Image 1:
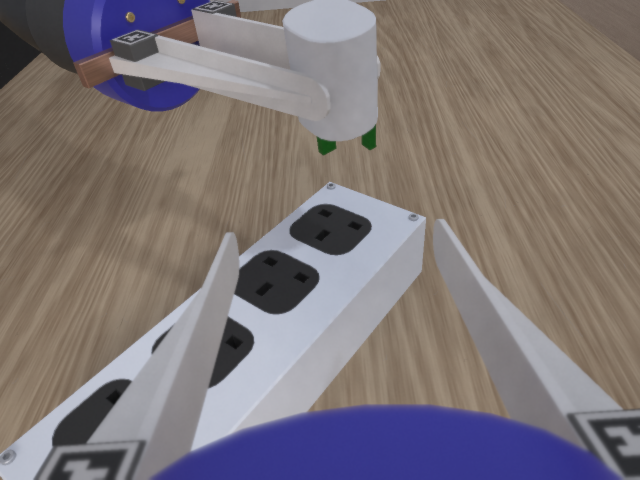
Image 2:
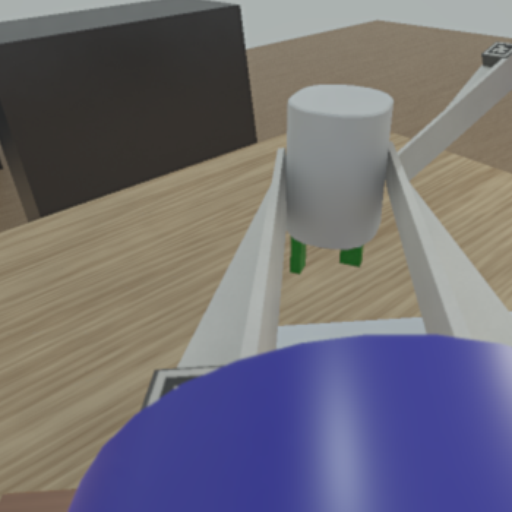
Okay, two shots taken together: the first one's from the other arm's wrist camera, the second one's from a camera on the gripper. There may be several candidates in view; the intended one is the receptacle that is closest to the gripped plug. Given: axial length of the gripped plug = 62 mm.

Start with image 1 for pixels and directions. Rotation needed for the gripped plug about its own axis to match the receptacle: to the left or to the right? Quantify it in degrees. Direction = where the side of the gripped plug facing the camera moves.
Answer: 18° right
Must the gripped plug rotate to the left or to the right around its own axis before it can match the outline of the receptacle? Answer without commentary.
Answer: Right
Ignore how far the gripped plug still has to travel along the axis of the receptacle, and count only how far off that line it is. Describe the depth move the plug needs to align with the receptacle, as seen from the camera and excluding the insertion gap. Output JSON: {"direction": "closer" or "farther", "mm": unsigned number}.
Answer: {"direction": "farther", "mm": 6.6}
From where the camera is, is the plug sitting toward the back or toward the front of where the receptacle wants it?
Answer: front
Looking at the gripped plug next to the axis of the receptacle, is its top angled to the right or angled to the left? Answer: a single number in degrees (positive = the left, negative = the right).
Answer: 2
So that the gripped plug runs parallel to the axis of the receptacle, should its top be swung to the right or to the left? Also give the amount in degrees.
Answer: 2° right
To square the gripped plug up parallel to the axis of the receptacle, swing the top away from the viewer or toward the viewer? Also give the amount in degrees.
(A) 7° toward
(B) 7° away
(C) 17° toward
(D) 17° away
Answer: B
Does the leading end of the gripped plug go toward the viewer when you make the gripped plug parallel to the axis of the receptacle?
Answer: Yes
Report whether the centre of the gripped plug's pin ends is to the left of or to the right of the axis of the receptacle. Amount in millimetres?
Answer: 8.3 mm right
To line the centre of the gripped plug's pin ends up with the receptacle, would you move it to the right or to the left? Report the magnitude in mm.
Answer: 8.3 mm left
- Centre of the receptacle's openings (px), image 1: (330,227)
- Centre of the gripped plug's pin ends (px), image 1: (339,144)
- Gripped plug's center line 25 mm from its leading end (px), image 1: (335,100)
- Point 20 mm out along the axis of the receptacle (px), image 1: (328,200)
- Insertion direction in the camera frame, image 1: [0.07, 0.75, 0.66]
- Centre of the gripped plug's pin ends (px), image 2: (331,259)
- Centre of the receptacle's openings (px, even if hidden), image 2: (339,393)
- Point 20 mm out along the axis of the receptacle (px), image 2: (337,357)
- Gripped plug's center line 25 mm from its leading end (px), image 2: (335,199)
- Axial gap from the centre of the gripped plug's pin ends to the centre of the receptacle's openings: 58.6 mm
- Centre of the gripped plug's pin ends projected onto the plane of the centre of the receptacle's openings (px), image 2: (338,372)
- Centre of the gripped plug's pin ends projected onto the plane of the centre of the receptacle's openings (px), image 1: (345,234)
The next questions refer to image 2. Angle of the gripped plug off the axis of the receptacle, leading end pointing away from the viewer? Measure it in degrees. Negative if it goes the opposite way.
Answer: -3
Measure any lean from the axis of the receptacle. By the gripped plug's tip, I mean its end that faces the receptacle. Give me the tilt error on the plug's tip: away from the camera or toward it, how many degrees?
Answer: Toward the camera, 3°
